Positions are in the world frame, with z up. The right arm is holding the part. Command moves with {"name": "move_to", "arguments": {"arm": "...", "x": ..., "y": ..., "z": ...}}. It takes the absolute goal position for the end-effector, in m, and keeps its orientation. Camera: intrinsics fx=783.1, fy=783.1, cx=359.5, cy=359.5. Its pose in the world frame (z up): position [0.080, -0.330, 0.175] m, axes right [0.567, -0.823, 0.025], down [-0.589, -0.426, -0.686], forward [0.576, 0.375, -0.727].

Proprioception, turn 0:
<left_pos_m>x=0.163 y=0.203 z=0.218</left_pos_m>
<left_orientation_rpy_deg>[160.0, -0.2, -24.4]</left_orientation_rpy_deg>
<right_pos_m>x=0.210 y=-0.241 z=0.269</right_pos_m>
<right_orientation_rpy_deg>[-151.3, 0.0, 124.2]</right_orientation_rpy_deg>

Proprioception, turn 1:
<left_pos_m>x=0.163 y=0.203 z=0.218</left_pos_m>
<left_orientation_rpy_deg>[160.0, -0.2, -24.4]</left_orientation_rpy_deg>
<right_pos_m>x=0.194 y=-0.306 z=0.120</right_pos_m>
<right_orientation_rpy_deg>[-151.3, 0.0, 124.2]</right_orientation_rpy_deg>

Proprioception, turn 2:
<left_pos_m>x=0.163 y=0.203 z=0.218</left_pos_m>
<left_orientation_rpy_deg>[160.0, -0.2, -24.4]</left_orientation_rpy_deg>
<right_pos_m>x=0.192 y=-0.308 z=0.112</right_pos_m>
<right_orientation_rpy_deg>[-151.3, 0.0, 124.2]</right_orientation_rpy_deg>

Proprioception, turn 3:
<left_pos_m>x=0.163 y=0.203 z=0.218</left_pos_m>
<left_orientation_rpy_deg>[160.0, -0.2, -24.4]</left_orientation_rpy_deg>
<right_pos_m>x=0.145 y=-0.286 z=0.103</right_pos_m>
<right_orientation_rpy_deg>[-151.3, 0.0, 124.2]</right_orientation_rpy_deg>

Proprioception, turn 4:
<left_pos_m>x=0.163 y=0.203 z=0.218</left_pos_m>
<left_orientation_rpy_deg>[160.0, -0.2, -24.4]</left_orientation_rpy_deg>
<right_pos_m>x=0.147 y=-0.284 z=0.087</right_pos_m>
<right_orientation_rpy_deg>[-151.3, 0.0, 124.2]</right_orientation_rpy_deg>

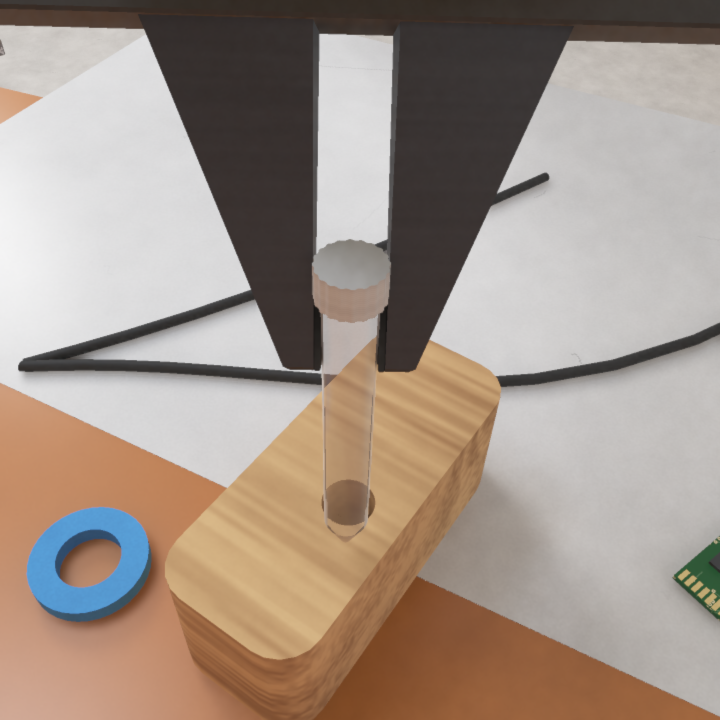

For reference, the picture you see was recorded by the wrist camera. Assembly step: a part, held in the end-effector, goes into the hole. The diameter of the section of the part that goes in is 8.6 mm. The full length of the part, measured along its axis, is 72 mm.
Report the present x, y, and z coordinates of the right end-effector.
x=0.147 y=-0.284 z=0.087
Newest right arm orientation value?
[-151.3, 0.0, 124.2]
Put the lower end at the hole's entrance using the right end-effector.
{"name": "move_to", "arguments": {"arm": "right", "x": 0.157, "y": -0.278, "z": 0.082}}
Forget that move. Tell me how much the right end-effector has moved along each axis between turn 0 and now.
x=-0.063 y=-0.043 z=-0.182
